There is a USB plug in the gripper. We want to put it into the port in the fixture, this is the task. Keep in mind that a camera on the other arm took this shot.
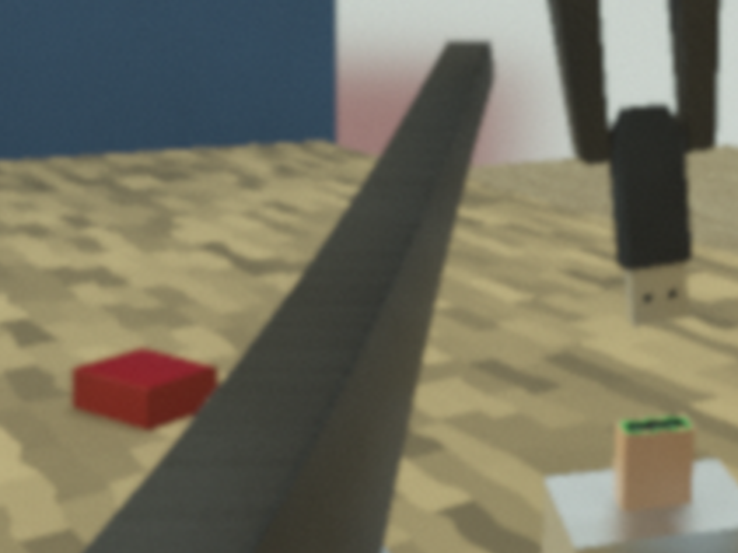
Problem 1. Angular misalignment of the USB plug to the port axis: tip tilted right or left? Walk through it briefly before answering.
Tip at (659, 319)
30 mm back along its center line: (648, 176)
If it were straight, that would be at (664, 174)
The difference has a component of 15.7 px left
At about 4.99 px/mm, that's 15.7 / 4.99 = 3.1 mm
Its back end leans asin(3.1 / 30) = 6° that way, so its tip points right
Answer: right

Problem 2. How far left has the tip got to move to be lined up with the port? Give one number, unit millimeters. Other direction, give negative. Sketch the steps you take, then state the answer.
Tip at (659, 319), port at (655, 424)
Gap along the axis ≈ 22.4 mm
Pushed straight in, it lands at (655, 424)
Its miss has a component of 0.2 px left
Scale that way ≈ 4.84 px/mm
Offset = 0.2 / 4.84 = 0.0 mm
Answer: 0.0
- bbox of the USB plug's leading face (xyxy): [628, 311, 690, 327]
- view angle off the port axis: 68°
